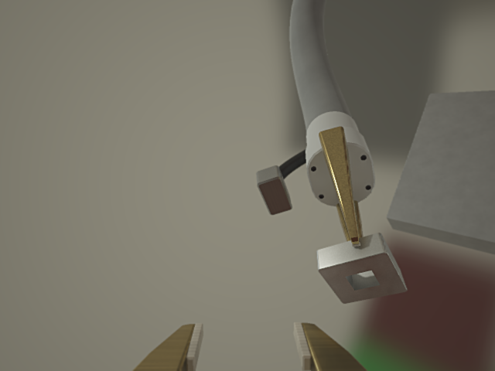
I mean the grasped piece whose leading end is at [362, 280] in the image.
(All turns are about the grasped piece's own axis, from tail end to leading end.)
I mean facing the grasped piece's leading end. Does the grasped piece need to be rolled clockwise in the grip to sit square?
Yes

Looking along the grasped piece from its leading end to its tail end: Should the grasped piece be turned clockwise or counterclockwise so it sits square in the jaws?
Clockwise

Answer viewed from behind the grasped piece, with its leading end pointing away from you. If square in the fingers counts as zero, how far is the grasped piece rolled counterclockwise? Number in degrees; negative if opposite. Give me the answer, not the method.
-12.4

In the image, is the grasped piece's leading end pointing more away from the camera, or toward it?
Toward
